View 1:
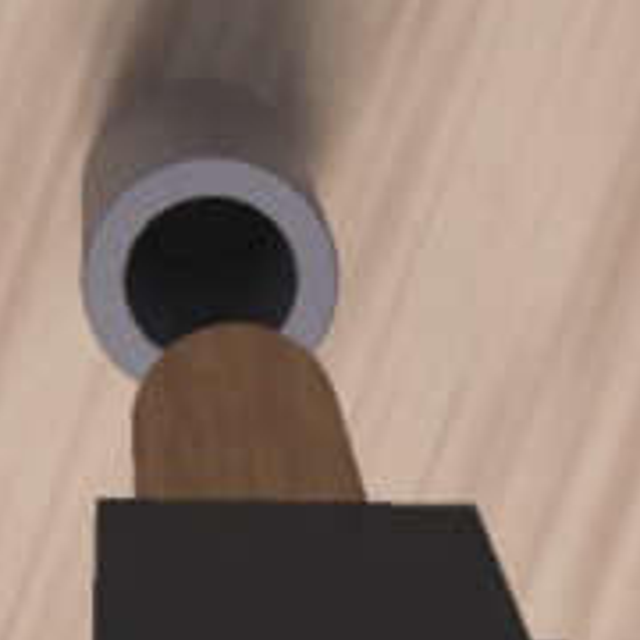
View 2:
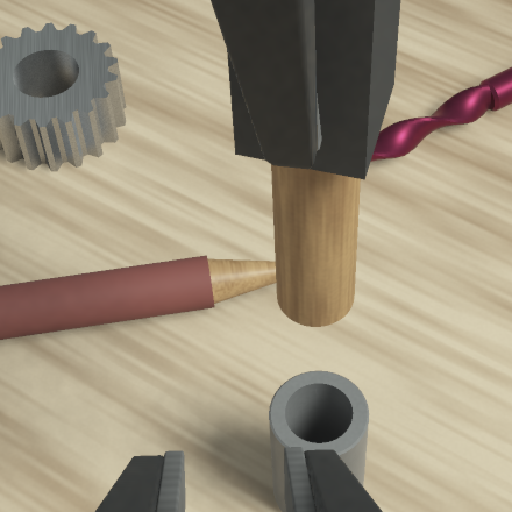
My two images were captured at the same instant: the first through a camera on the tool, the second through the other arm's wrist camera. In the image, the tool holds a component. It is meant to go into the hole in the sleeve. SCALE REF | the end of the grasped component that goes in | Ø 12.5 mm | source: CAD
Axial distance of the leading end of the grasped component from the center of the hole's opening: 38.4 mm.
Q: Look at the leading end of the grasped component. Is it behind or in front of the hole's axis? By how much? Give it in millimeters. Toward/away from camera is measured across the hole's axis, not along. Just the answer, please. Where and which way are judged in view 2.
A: behind, 0.1 mm
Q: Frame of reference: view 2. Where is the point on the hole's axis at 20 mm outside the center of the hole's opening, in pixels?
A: (319, 357)
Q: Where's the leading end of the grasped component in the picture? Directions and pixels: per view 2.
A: (315, 297)
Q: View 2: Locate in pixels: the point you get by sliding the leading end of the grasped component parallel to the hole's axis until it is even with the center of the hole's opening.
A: (315, 412)
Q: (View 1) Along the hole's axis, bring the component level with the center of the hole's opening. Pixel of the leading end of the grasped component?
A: (209, 271)
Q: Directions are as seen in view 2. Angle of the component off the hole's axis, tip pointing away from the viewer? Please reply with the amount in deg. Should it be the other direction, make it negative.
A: 0
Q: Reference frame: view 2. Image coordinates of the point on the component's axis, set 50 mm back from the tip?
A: (316, 76)
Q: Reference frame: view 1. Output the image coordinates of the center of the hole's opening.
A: (211, 280)
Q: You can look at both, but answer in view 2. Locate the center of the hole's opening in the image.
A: (318, 412)
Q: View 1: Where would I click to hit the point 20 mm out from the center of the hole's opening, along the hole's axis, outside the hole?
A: (223, 352)
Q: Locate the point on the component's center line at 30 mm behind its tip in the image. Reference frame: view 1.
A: (264, 591)
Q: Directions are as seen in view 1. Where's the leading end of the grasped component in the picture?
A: (235, 421)
